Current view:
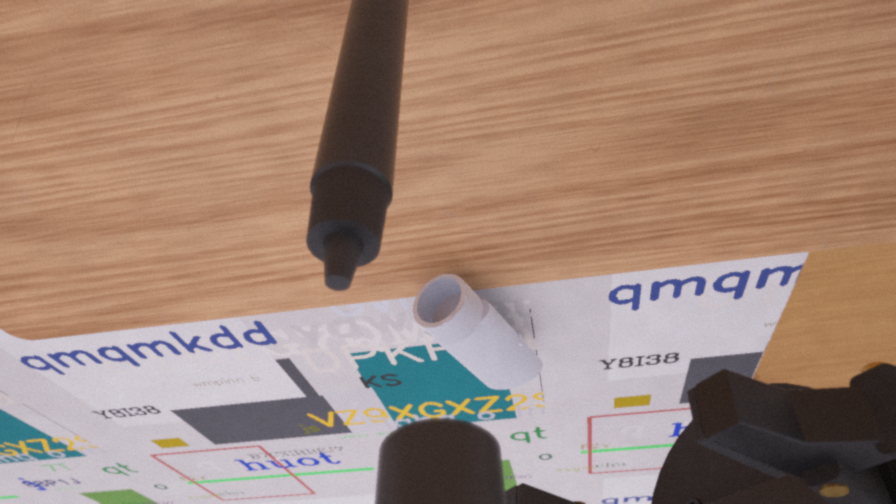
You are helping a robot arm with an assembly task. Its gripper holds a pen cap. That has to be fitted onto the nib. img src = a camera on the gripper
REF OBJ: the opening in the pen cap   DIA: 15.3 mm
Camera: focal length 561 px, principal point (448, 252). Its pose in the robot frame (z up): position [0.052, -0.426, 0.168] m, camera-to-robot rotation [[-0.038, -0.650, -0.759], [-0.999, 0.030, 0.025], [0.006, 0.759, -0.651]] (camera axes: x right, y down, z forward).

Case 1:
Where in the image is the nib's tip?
(337, 283)

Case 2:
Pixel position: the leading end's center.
(440, 452)

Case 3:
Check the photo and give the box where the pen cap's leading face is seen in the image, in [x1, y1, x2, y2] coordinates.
[379, 416, 500, 483]

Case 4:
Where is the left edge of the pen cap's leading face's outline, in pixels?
(379, 449)

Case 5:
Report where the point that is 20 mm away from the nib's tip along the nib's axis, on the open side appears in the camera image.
(319, 401)

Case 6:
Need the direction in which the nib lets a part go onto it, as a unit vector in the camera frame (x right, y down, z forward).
[-0.01, -0.76, 0.65]

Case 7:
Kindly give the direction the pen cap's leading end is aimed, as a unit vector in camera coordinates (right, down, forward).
[-0.02, -0.63, 0.78]

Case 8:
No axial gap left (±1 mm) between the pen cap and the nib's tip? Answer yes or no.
no

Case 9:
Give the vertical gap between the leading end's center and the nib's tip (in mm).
23

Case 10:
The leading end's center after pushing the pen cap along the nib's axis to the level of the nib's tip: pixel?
(440, 321)

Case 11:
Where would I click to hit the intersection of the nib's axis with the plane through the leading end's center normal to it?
(316, 421)

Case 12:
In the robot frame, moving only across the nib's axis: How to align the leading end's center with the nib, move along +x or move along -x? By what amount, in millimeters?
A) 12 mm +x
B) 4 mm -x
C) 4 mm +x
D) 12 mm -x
A

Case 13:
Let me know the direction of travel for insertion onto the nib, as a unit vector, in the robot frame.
[0.00, 0.00, -1.00]

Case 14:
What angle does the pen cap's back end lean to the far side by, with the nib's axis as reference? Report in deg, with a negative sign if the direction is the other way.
-10

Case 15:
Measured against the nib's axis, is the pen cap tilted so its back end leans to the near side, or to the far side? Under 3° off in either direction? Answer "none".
near side

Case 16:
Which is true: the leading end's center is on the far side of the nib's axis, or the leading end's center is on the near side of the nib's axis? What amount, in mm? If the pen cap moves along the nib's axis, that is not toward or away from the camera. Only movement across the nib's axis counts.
9 mm to the far side

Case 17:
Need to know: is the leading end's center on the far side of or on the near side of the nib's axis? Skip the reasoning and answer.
far side

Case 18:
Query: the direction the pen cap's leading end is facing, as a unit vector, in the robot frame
[-0.18, 0.02, -0.98]

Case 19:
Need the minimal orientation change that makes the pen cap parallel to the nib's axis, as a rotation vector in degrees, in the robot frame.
[-1, -10, 0]
